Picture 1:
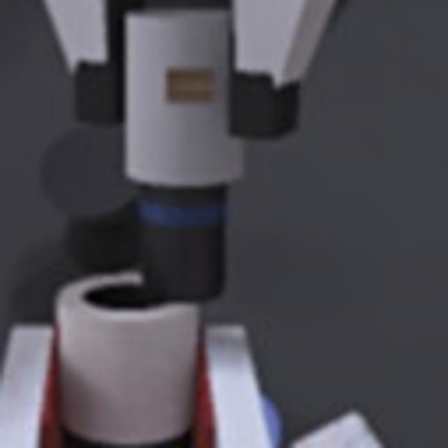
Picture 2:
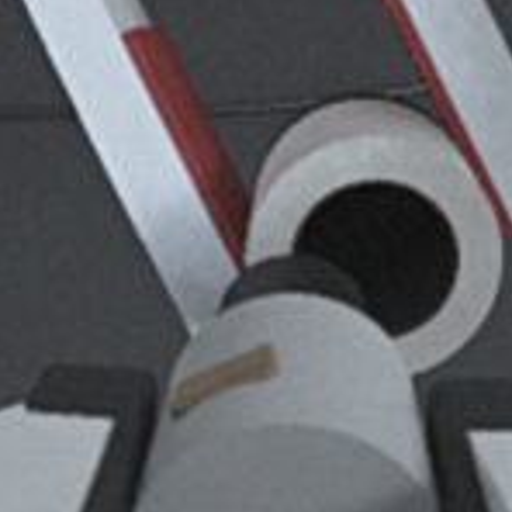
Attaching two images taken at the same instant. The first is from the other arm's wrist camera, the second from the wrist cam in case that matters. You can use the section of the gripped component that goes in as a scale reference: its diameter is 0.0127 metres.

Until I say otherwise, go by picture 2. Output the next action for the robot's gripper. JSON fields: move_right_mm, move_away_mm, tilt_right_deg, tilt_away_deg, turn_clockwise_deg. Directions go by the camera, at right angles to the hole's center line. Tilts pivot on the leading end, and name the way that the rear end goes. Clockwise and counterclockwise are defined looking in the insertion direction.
{"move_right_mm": 7.0, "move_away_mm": -4.9, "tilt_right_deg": 0, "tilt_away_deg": 0, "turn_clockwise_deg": 0}
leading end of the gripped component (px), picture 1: x=183, y=291
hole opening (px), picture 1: x=128, y=296
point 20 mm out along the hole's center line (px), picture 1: x=128, y=166
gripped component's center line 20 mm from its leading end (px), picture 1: x=184, y=163
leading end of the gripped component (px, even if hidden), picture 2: x=293, y=324
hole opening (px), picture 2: x=374, y=261
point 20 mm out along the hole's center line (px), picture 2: x=389, y=341
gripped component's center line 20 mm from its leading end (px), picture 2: x=290, y=416
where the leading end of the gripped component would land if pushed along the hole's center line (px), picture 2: x=293, y=323
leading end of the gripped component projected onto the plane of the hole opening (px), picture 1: x=183, y=292
